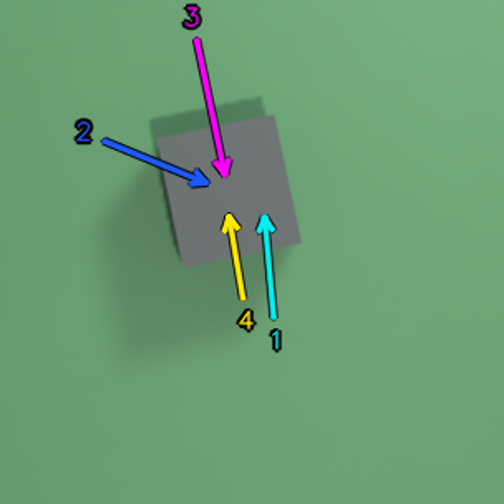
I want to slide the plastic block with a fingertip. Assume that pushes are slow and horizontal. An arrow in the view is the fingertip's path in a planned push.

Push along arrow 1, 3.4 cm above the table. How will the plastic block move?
It slides, and turns counterclockwise by about 15° (seen from above).
